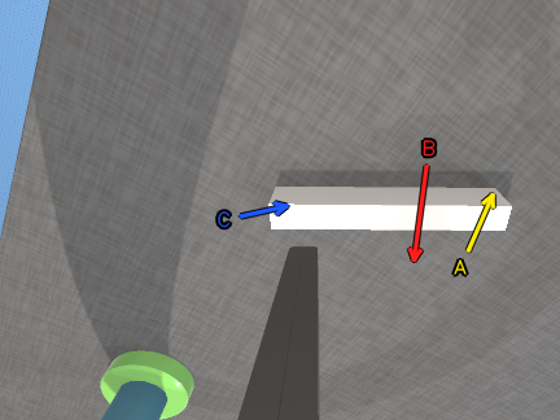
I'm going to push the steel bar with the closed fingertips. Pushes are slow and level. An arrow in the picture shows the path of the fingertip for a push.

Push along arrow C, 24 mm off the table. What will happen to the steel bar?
It slides along with almost no turn.
